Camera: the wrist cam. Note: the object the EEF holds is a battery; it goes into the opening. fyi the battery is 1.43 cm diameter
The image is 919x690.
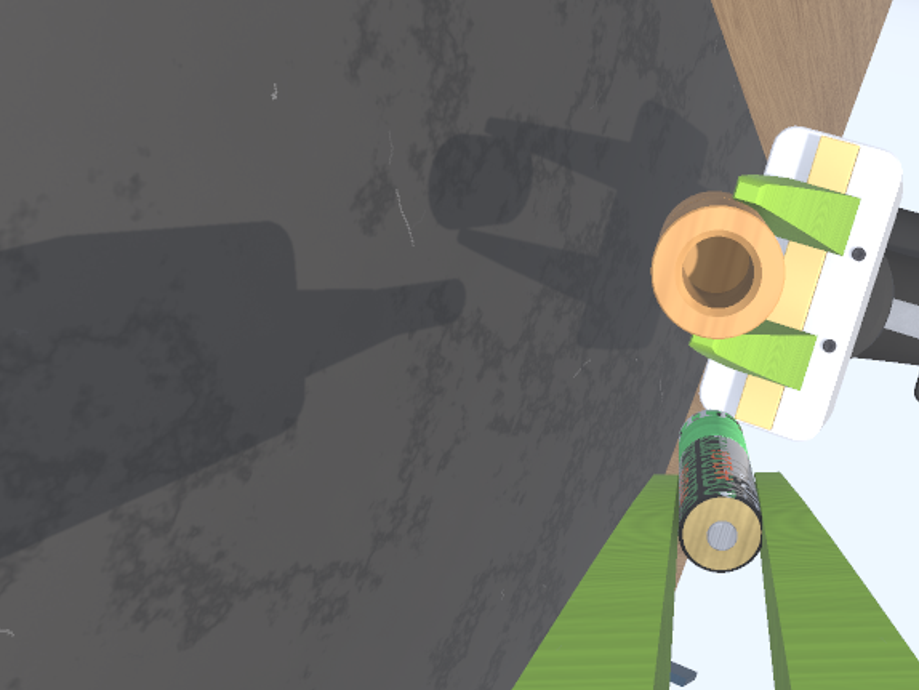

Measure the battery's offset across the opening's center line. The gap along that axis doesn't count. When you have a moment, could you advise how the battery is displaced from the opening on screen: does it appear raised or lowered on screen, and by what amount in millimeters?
Lowered, 36.4 mm
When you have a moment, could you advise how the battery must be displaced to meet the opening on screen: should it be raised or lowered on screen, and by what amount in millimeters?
Raised, 36.4 mm
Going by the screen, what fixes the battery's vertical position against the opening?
Bring it higher
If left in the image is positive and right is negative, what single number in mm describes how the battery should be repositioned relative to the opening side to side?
-1.6 mm
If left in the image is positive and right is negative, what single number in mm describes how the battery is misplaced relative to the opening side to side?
+1.6 mm
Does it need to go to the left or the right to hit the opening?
right
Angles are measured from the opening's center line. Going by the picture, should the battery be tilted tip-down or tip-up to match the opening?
tip-up
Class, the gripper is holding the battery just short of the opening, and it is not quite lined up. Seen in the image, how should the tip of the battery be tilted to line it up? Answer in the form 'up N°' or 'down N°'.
up 2°
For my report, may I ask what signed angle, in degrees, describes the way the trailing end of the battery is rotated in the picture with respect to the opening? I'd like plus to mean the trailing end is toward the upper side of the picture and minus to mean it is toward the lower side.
+2°
